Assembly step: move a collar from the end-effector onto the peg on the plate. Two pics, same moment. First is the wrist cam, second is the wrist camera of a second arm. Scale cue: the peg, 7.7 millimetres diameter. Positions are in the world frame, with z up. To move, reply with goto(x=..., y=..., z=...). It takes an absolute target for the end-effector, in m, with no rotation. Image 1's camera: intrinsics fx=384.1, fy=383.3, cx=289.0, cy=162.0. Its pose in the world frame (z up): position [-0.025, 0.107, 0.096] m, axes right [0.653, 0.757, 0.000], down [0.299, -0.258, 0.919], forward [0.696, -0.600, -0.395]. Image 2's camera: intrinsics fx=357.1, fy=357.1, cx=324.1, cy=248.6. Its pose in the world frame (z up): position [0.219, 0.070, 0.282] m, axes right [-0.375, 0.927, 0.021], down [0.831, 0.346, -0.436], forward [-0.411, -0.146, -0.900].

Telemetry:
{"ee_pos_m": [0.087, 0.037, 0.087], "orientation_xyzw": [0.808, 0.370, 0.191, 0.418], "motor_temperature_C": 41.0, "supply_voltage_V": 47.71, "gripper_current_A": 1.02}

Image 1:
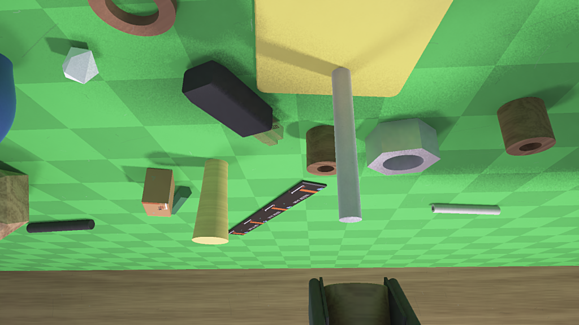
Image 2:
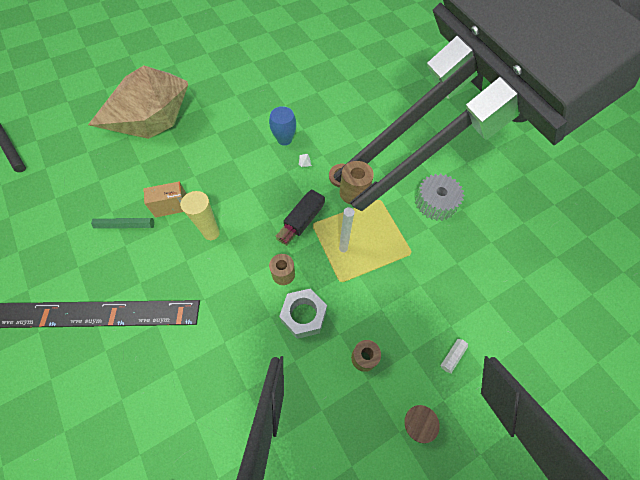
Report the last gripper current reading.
1.02 A
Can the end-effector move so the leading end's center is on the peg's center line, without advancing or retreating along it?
goto(x=0.089, y=0.036, z=0.087)
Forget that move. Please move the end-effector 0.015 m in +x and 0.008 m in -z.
goto(x=0.102, y=0.037, z=0.079)
